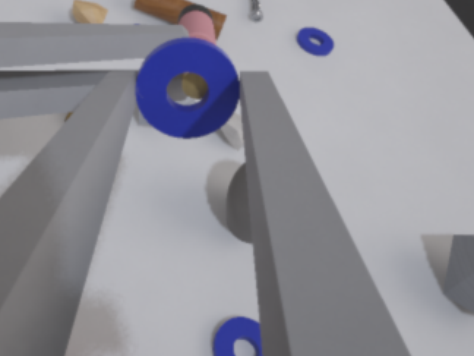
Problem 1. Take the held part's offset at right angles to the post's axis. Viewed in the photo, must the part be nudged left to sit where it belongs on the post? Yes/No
No

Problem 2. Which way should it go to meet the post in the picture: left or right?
Right

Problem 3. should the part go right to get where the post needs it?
yes
